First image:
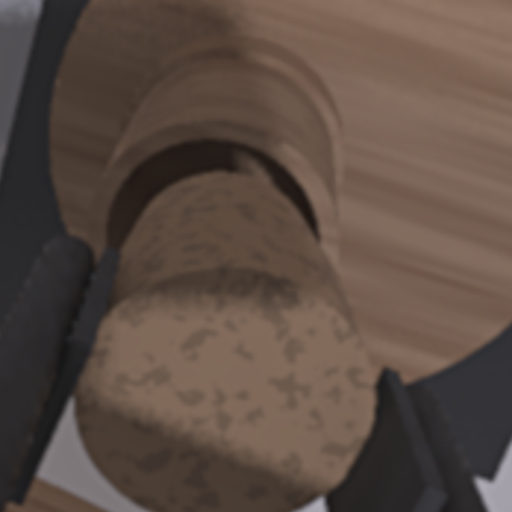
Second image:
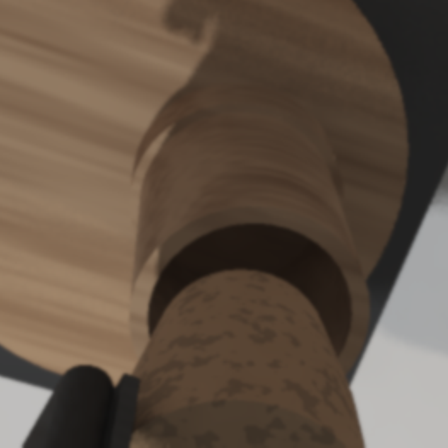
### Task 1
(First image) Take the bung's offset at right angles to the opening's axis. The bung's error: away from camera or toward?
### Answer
Toward the camera.
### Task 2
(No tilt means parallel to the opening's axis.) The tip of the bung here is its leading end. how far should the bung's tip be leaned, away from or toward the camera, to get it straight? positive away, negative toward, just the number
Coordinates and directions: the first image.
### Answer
+2°
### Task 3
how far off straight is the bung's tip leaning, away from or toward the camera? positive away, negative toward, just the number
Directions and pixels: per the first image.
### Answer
-2°
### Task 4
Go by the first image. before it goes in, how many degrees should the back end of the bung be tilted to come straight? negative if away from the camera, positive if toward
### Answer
+2°
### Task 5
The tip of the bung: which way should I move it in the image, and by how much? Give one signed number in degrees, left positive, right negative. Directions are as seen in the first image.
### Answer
-5°
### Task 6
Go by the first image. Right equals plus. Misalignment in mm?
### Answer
2 mm
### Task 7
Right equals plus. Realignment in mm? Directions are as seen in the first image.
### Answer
-2 mm
